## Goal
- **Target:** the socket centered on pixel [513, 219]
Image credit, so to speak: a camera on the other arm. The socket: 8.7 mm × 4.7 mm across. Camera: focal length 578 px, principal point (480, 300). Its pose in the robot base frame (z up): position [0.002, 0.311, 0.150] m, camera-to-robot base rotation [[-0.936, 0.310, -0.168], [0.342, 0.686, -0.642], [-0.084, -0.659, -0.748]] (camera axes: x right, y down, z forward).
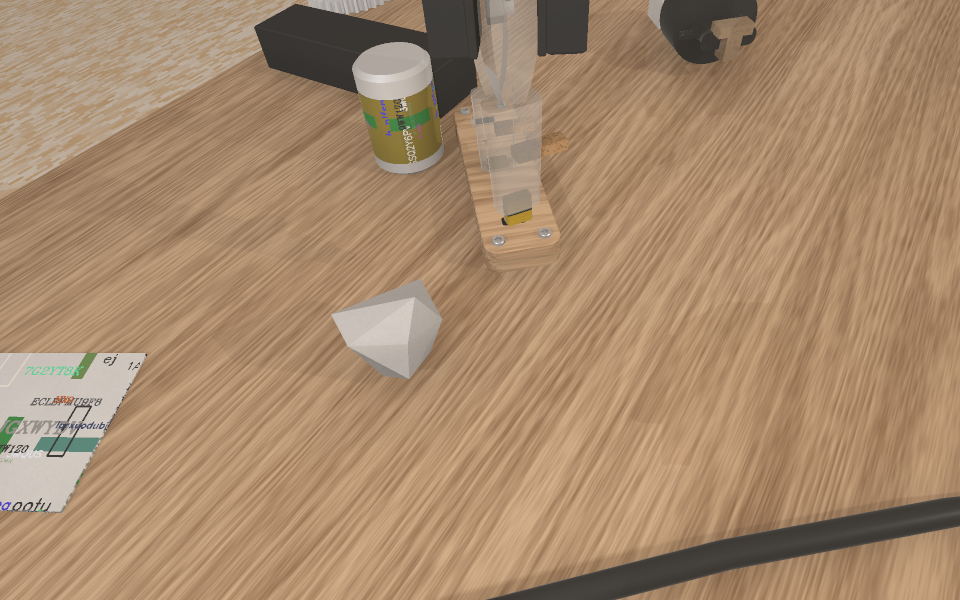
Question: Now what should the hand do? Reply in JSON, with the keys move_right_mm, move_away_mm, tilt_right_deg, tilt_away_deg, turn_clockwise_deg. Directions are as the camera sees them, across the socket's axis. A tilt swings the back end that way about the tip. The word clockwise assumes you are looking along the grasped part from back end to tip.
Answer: {"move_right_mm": -1.5, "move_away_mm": 28.3, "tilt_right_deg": 1, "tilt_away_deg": -3, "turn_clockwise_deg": 13}
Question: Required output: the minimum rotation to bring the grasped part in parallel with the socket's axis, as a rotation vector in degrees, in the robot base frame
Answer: [-3, 1, 0]
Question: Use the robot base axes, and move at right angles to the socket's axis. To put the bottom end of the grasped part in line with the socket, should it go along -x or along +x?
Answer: -x
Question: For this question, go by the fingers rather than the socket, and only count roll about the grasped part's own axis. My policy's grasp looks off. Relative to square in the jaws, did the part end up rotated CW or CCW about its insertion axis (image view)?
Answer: CCW
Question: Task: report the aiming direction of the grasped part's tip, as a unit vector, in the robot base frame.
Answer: [0.01, 0.06, -1.00]
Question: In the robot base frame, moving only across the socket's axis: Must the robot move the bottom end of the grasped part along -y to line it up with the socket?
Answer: yes
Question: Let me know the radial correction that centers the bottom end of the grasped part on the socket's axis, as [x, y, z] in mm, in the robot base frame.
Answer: [-8.5, -27.1, 0.0]
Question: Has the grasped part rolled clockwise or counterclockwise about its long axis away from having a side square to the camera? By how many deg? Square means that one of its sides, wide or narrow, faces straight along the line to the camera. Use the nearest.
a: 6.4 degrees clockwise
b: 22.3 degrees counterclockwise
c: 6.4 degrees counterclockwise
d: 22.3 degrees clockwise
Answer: b
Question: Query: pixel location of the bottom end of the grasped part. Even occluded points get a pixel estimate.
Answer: (518, 219)
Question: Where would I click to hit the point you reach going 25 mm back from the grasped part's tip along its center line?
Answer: (513, 145)
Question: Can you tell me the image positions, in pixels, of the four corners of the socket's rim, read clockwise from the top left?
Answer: (500, 217), (524, 213), (526, 222), (502, 226)
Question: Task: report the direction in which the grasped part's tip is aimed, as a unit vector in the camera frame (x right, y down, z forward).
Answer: [0.09, 0.70, 0.71]
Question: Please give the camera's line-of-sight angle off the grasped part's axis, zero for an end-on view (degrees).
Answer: 52.4 degrees
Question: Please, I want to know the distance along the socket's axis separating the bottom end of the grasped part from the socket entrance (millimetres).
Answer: 25 mm
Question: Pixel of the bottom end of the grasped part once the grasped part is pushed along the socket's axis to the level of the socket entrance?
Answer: (520, 275)
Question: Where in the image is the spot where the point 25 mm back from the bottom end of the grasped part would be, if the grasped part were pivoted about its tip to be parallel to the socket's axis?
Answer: (515, 148)
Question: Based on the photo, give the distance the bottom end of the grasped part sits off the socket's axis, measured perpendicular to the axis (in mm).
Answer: 28 mm
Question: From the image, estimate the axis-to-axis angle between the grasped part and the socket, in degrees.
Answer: 3.3 degrees
